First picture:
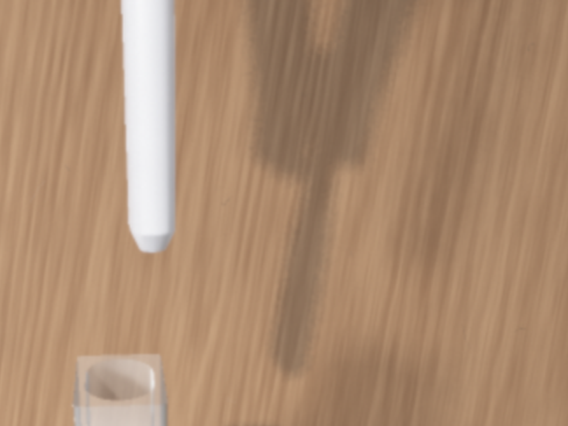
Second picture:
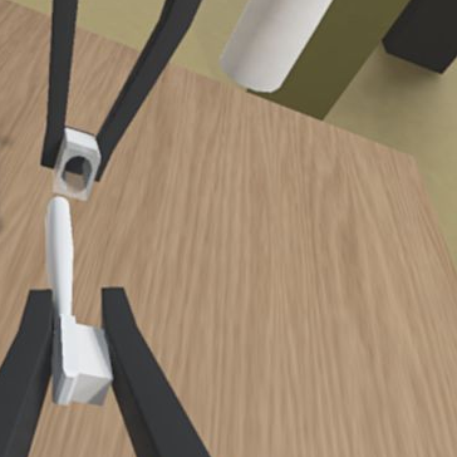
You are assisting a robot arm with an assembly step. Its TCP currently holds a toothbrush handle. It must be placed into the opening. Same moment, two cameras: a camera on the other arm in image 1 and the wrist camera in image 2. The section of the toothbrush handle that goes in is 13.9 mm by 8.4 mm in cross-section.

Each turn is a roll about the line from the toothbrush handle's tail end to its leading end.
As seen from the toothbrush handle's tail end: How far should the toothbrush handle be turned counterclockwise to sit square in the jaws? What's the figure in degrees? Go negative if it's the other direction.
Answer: 17
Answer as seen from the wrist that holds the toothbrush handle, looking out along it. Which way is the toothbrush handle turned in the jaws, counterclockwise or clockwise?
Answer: clockwise
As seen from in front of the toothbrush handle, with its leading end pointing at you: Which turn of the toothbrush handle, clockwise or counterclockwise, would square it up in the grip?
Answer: clockwise
